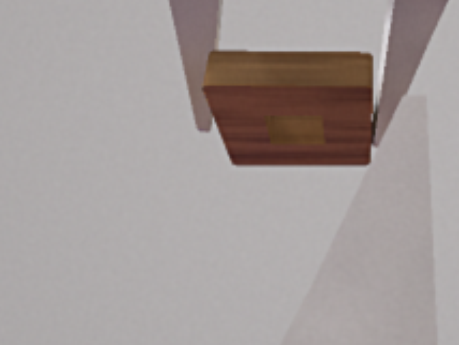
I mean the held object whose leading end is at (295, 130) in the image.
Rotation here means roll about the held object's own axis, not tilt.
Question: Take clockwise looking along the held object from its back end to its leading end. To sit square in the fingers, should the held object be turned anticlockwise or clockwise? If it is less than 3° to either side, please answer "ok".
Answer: Anticlockwise

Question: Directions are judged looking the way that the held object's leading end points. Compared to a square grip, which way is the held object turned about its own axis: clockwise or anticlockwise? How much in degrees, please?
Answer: 10.1° clockwise

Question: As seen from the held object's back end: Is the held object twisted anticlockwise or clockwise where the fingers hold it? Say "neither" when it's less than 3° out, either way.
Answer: Clockwise

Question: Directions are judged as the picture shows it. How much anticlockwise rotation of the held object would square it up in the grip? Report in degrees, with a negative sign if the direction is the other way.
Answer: -10.1
